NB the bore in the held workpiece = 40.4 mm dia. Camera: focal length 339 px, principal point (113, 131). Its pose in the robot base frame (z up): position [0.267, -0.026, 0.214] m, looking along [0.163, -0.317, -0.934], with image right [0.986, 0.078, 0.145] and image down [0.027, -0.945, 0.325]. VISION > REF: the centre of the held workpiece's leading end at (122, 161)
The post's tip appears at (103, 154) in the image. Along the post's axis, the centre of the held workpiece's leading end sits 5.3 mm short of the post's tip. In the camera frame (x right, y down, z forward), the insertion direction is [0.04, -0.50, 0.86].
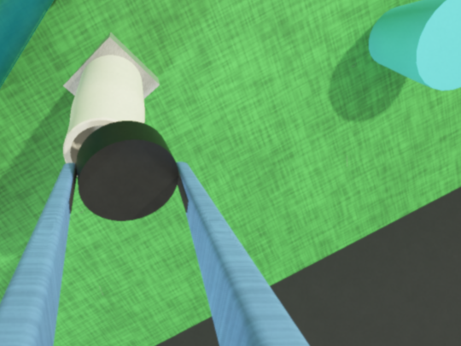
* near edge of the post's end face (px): (105, 120)
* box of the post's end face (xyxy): [64, 120, 142, 185]
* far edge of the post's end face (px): (102, 185)
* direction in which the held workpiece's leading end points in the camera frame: [-0.14, -0.49, 0.86]
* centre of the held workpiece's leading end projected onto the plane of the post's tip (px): (122, 154)
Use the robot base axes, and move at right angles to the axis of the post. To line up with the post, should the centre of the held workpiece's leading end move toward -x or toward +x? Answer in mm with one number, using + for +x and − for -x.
-9.2
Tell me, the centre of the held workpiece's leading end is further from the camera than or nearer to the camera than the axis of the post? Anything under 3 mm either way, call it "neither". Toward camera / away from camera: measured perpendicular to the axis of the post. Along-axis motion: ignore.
neither
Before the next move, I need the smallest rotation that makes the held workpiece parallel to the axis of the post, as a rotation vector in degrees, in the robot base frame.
[1, -10, -2]
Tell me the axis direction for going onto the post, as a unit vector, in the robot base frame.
[0.16, 0.20, -0.97]
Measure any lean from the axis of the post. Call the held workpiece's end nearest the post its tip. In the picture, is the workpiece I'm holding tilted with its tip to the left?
Yes
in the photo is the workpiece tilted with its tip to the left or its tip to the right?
left
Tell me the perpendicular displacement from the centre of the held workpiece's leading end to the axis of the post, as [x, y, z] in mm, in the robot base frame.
[-9.2, -0.8, -1.7]
